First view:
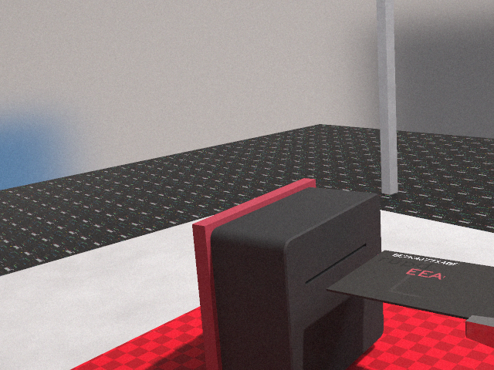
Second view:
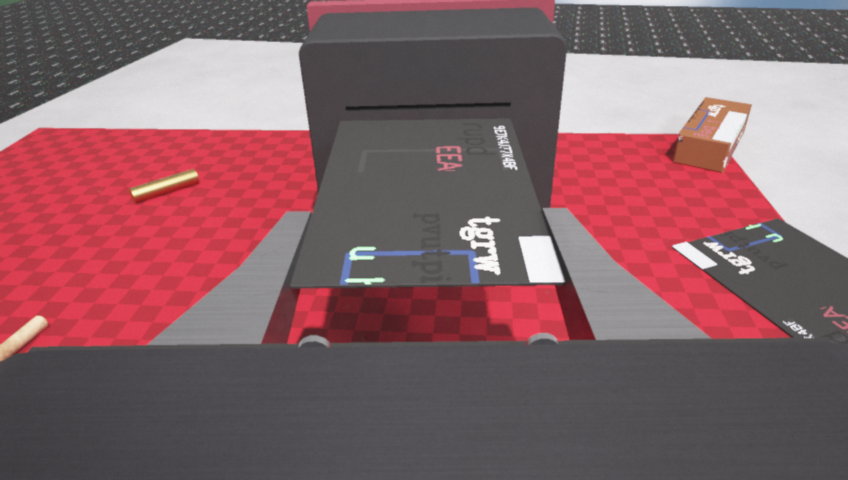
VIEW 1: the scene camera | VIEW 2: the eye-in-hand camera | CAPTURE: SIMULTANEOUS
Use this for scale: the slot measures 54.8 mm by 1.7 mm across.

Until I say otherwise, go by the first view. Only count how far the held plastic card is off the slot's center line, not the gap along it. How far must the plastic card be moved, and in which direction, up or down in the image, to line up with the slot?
1.1 mm up
